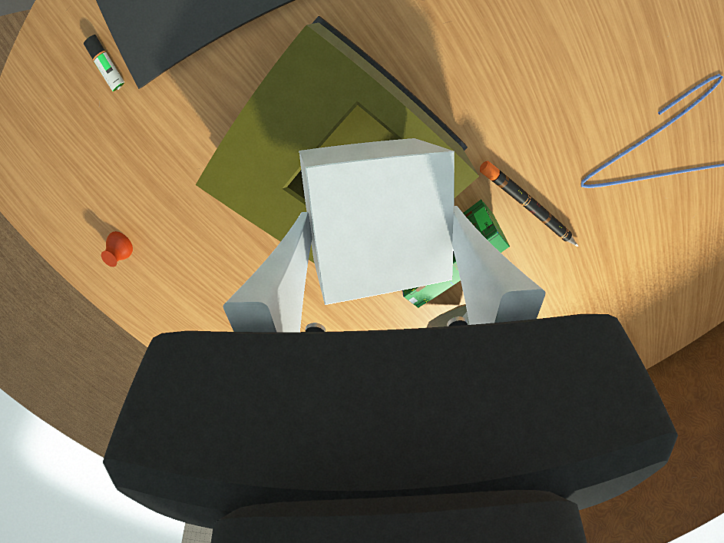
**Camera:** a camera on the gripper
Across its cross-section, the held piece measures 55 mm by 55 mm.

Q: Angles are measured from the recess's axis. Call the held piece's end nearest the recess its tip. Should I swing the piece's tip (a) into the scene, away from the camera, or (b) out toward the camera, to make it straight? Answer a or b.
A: b
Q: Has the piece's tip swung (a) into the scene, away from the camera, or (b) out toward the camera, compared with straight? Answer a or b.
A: a
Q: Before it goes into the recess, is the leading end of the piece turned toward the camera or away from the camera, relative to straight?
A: away
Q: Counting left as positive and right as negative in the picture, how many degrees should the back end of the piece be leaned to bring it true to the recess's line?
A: 13°
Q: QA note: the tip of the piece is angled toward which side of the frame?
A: Left
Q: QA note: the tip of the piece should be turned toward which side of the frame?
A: Right
